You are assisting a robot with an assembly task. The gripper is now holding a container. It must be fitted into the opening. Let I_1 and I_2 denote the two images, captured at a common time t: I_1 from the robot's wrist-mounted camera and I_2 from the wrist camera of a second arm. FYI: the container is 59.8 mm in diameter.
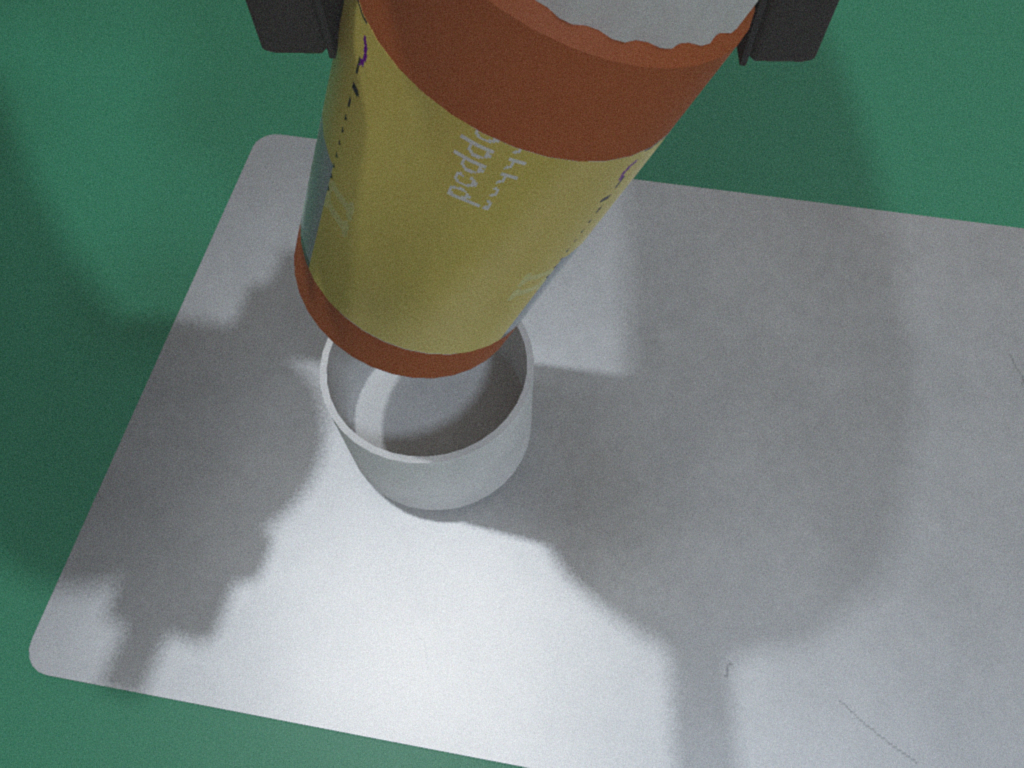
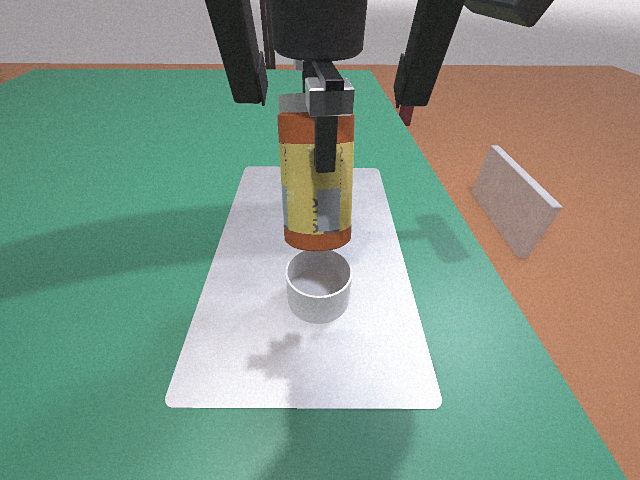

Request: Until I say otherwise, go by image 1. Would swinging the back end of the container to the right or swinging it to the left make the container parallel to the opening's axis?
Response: left
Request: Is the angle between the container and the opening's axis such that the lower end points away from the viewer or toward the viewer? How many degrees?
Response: 7° away
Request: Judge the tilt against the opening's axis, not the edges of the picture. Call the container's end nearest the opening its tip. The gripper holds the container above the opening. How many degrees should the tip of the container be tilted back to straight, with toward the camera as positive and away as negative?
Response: +7°
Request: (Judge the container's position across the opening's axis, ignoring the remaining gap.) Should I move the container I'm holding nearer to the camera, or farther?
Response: I should move it nearer.
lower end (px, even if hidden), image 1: (410, 277)
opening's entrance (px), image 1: (427, 363)
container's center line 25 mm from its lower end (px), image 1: (436, 222)
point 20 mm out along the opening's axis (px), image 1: (420, 329)
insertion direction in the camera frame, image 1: [0.00, 0.46, 0.89]
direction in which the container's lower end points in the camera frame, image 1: [-0.36, 0.40, 0.84]
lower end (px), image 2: (317, 238)
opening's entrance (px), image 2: (318, 270)
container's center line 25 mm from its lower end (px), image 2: (317, 212)
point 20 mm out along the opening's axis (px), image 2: (319, 256)
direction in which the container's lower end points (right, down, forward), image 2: [0.01, 0.93, 0.37]
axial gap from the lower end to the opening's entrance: 43.1 mm
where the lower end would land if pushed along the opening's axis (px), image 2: (317, 270)
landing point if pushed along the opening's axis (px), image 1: (427, 358)
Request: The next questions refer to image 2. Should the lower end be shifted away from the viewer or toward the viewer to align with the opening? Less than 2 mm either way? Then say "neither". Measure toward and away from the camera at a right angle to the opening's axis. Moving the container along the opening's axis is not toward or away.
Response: neither
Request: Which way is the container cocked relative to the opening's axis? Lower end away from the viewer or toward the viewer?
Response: toward
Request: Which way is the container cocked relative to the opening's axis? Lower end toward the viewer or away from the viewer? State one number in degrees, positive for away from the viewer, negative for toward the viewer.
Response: -21
